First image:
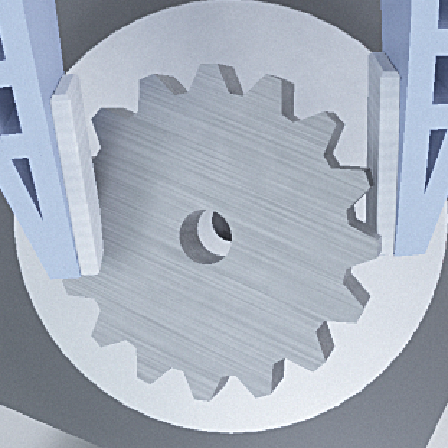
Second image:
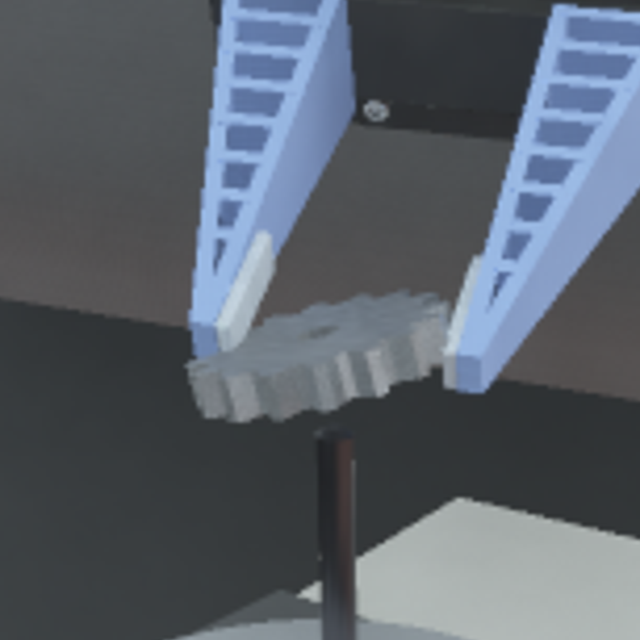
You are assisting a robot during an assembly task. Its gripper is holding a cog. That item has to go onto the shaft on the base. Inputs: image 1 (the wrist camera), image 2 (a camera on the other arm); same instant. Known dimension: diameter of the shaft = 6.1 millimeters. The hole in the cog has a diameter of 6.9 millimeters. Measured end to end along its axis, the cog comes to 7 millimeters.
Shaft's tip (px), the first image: [232, 221]
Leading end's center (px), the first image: [222, 229]
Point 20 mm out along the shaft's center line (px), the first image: [223, 240]
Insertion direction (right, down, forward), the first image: [0.10, -0.14, 0.98]
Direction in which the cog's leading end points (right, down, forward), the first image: [0.33, -0.15, 0.93]
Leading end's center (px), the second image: [328, 375]
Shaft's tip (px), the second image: [334, 426]
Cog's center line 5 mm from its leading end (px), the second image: [320, 345]
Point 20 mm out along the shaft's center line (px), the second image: [332, 307]
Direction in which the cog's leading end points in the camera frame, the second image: [0.22, 0.94, 0.26]
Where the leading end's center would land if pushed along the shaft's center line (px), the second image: [329, 426]
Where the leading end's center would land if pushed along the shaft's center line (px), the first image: [226, 222]
